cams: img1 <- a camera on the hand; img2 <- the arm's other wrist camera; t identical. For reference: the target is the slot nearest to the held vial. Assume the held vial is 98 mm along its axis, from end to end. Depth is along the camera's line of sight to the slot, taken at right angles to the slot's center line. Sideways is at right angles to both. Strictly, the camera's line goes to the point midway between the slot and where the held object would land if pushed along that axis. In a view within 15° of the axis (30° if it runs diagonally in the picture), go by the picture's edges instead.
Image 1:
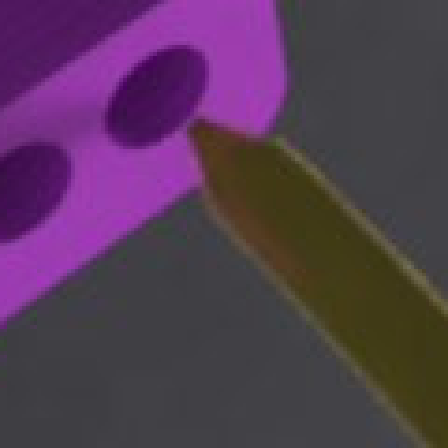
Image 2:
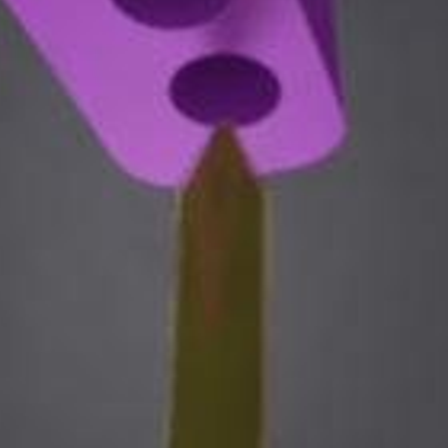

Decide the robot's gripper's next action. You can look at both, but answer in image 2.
It's lined up and straight, so slide it straight in.
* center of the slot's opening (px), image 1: (157, 98)
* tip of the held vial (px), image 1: (191, 122)
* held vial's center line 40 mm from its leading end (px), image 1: (399, 337)
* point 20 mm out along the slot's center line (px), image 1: (253, 193)
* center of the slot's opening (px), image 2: (225, 92)
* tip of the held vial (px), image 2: (223, 127)
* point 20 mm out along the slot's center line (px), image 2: (223, 202)
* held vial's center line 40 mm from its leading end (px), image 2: (218, 376)
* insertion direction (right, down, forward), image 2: [0.10, -0.89, 0.45]
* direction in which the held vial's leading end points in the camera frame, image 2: [0.10, -0.89, 0.45]
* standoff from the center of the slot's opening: 5.9 mm
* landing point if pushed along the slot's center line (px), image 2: (223, 97)
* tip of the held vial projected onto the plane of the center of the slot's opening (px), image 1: (164, 96)
